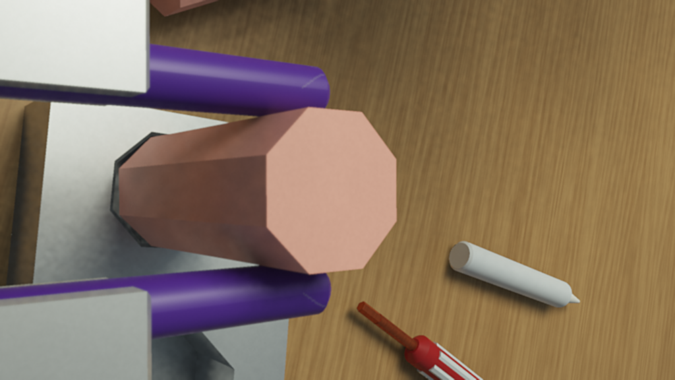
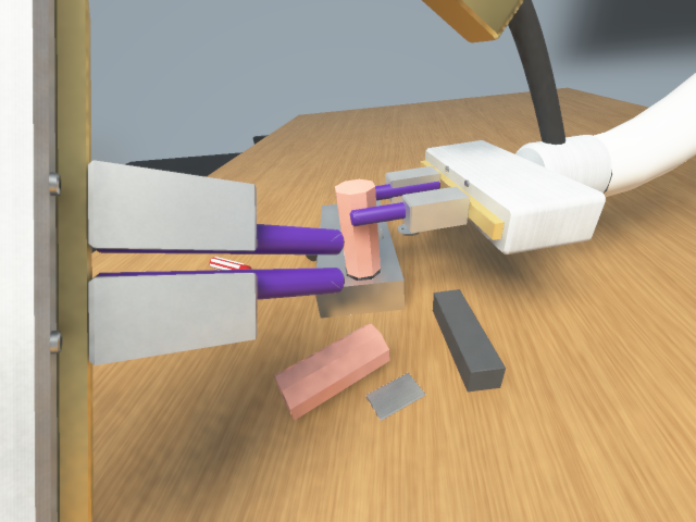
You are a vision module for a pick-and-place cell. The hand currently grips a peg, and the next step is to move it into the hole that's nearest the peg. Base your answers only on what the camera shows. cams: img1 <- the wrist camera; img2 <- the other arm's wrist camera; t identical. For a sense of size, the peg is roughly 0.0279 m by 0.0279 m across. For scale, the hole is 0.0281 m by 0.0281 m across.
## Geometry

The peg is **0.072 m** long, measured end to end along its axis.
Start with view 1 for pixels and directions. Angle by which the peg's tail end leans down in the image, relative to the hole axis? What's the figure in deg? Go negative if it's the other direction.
0

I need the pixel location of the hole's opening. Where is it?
(169, 191)

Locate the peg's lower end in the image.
(172, 191)

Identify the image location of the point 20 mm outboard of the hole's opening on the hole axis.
(201, 190)

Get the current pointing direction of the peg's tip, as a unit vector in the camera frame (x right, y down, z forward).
[-0.60, 0.00, 0.80]

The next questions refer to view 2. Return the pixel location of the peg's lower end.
(362, 267)

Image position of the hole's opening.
(363, 269)

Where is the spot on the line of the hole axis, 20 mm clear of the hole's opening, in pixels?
(361, 249)

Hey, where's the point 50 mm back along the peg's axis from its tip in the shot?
(357, 213)

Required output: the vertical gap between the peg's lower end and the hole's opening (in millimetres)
2 mm

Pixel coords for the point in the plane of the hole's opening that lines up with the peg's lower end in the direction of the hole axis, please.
(363, 269)

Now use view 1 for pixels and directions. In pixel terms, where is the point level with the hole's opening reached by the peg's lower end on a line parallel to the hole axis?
(169, 191)
